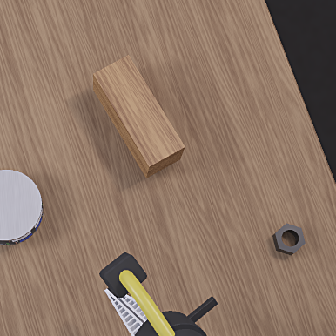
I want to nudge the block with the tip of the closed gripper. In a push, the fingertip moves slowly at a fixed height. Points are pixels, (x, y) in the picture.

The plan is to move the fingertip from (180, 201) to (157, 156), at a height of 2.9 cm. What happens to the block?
It slides along with almost no turn.
